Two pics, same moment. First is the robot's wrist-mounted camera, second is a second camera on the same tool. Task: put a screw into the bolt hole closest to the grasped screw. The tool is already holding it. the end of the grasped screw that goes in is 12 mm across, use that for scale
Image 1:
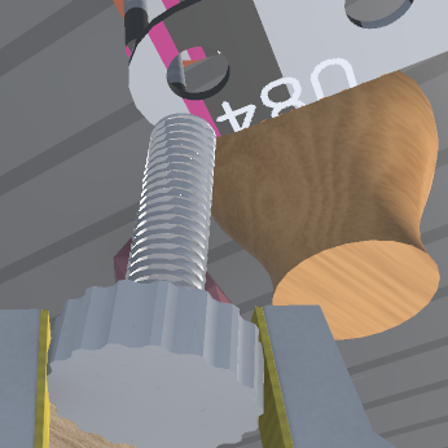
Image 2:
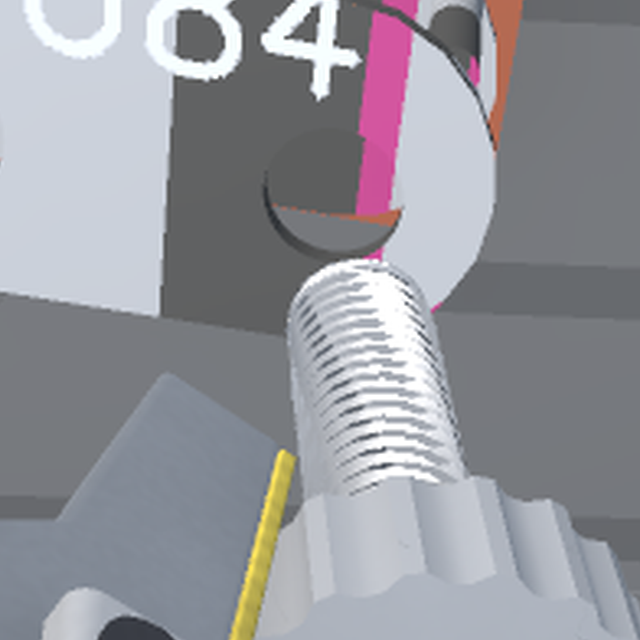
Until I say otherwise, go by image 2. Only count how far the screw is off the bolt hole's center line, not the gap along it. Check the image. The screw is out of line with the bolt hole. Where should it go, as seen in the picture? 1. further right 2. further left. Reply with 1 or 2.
2
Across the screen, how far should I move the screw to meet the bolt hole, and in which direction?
4.1 mm to the left
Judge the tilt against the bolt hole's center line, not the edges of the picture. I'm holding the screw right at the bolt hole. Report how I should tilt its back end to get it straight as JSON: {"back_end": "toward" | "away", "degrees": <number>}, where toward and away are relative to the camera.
{"back_end": "toward", "degrees": 2}
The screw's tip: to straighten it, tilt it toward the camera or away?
Away, by 2°.
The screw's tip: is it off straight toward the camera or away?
Toward, by 2°.
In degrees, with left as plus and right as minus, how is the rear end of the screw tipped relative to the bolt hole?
-9°
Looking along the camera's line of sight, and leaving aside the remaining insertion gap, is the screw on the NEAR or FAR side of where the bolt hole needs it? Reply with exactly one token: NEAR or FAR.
FAR
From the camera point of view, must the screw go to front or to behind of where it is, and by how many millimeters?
To front, 1.8 mm
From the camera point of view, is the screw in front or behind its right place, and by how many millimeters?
Behind, 1.8 mm
